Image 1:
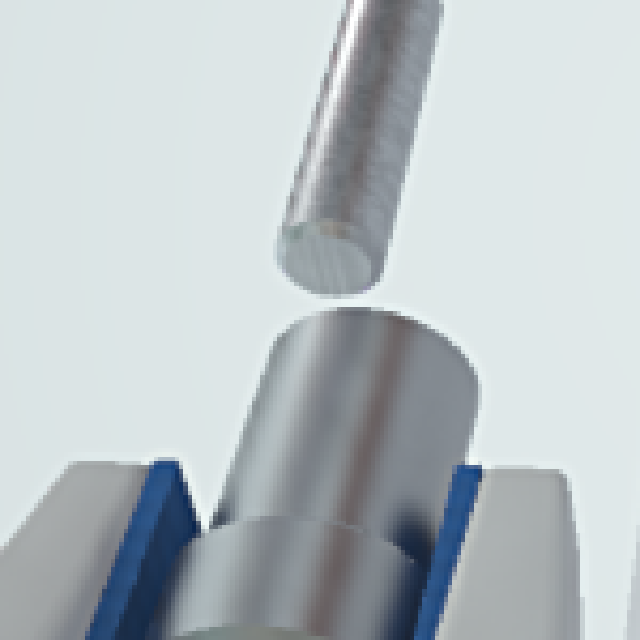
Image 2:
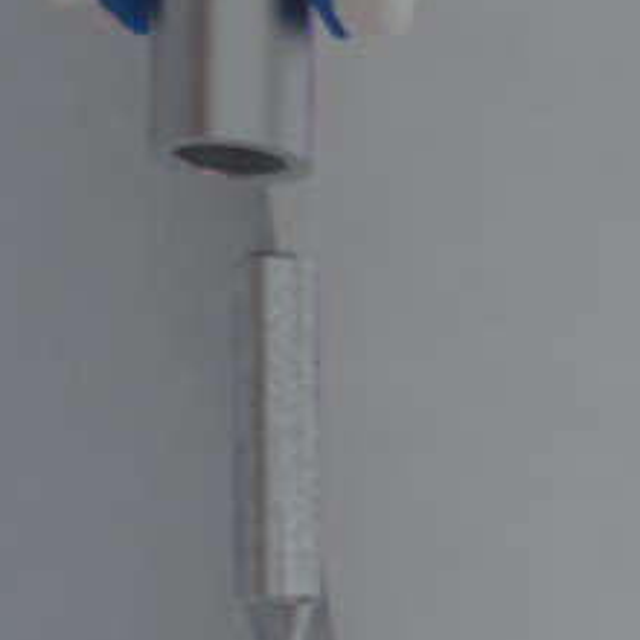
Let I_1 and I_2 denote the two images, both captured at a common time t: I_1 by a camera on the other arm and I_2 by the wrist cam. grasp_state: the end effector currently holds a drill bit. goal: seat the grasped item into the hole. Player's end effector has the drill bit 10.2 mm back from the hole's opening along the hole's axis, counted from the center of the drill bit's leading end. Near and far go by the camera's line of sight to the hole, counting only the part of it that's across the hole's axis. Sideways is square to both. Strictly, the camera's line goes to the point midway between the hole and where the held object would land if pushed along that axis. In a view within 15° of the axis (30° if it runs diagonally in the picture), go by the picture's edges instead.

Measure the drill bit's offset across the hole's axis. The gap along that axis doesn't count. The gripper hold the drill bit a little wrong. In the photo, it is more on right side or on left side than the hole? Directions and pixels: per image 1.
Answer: Left side

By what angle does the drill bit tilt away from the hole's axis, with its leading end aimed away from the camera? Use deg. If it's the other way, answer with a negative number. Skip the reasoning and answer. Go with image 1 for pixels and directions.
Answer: 1

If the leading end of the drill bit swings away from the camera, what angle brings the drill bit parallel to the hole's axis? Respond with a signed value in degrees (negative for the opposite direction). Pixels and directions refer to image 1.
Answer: -1

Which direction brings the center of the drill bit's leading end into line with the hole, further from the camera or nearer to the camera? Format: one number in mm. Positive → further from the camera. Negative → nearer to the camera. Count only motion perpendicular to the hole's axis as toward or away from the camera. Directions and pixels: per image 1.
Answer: 0.3

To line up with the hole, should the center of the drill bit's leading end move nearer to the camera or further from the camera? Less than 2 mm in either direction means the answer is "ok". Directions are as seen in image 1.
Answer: ok
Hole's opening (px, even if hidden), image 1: (374, 384)
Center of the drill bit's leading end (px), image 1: (327, 266)
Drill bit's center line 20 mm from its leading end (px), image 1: (370, 102)
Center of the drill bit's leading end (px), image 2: (275, 259)
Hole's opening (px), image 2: (231, 161)
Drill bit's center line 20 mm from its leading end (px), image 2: (276, 461)
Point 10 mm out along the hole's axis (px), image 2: (229, 262)
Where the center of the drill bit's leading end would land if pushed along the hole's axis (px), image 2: (276, 155)
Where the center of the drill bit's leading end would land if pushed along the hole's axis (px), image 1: (296, 359)
